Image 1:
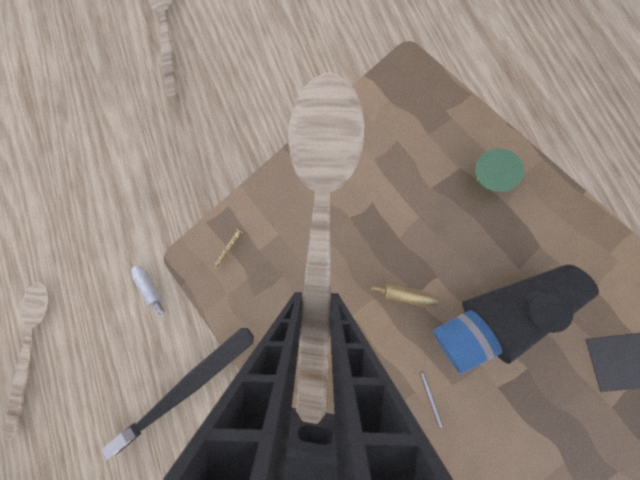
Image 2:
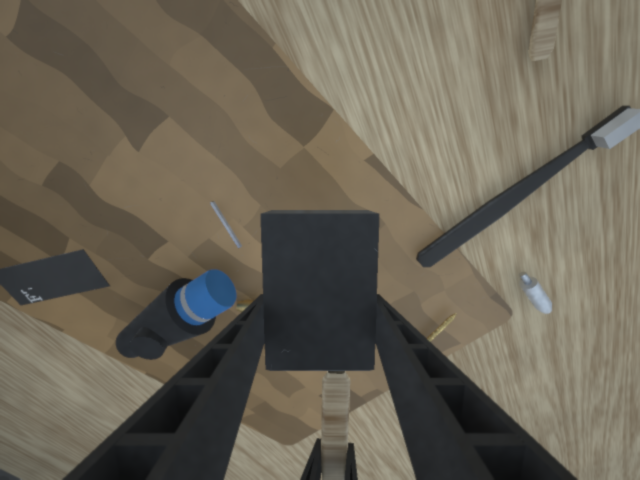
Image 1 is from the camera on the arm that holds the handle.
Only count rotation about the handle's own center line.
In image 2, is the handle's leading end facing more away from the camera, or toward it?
Toward

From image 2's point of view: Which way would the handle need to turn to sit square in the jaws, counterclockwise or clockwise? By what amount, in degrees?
9° clockwise

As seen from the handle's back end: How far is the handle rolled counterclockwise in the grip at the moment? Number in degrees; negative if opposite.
-9
